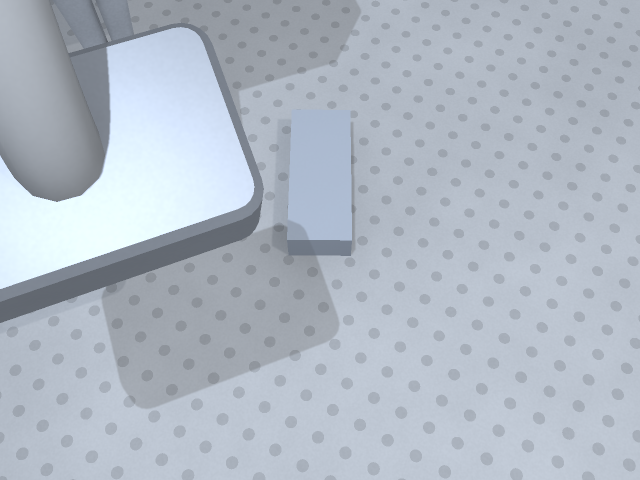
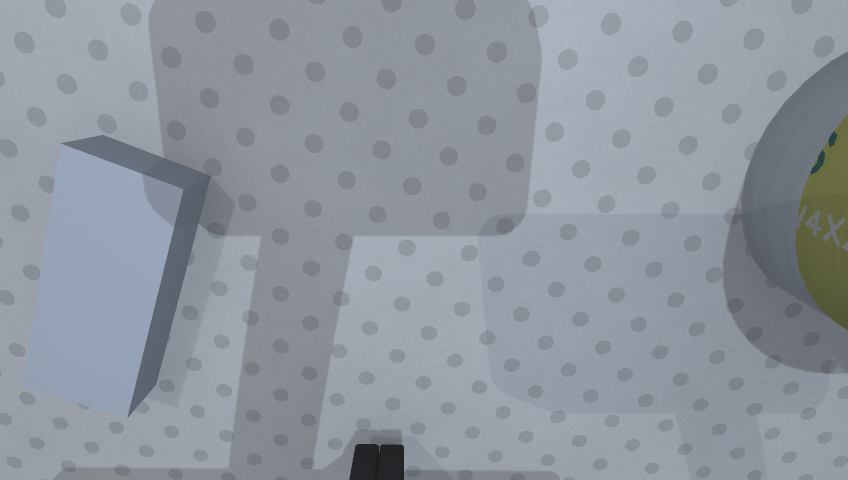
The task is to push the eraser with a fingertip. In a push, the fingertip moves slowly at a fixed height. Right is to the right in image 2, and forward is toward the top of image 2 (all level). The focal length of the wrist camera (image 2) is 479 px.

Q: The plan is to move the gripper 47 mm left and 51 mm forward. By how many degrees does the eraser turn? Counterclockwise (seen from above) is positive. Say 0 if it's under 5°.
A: 23

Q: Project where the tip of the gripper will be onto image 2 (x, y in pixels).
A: (126, 254)
